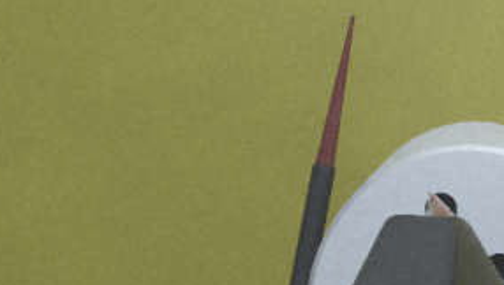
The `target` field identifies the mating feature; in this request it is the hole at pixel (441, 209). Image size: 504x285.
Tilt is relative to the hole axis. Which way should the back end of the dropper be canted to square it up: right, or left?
It should be canted left.
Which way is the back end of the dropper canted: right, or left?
It's canted right.
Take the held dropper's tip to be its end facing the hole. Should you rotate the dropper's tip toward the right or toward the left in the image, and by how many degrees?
Toward the right, 8°
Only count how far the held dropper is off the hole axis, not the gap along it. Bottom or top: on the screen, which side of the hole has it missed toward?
top
